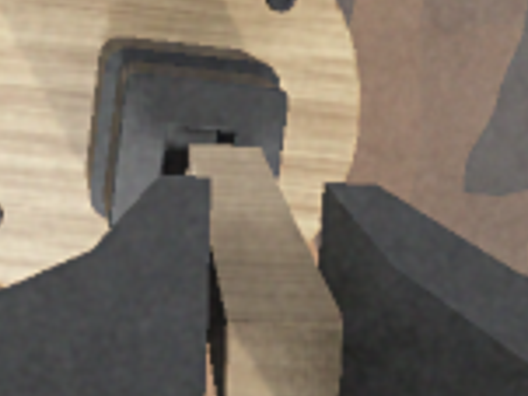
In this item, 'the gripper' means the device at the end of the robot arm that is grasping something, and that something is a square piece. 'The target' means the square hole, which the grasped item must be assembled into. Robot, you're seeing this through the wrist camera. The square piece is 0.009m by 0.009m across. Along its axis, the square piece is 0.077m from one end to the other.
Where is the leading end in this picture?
(222, 180)

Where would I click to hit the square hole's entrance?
(198, 162)

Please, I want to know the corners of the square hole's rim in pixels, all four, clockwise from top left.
(168, 125), (236, 132), (227, 199), (160, 191)

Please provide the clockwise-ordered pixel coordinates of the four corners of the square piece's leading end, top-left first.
(188, 144), (260, 146), (256, 215), (185, 213)

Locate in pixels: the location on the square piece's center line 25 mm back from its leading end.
(236, 224)

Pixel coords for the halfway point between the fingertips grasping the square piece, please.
(262, 264)

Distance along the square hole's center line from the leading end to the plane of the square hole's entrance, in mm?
Hard to tell from nearly end-on: probably 0 to 17 mm. A side view would settle it.

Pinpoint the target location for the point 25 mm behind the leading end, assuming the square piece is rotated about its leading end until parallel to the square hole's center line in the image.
(248, 215)

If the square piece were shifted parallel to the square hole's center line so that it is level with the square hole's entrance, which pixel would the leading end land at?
(212, 166)

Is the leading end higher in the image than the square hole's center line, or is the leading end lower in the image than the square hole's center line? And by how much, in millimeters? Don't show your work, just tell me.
0.5 mm lower

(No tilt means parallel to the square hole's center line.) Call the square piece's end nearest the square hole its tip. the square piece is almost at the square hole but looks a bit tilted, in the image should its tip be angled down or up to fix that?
its tip should be angled down.

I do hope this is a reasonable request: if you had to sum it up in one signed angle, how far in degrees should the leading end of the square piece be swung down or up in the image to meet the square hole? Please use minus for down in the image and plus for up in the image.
-2.5°

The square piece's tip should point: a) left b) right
a

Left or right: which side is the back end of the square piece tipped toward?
Left

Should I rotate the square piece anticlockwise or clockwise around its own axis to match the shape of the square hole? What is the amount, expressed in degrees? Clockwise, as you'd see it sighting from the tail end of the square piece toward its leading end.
5.0 degrees clockwise

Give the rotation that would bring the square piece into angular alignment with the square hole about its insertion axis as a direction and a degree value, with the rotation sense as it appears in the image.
clockwise 5.0 deg
